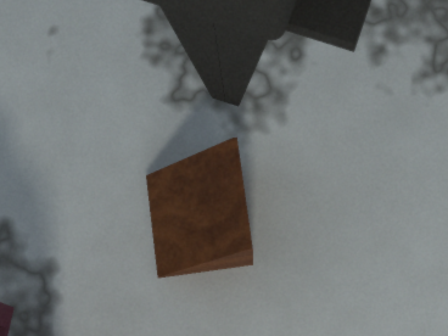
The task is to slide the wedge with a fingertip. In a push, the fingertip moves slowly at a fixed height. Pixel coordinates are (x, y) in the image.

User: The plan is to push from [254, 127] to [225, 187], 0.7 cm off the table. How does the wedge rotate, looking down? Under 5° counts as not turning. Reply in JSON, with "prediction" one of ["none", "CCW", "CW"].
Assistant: {"prediction": "none"}
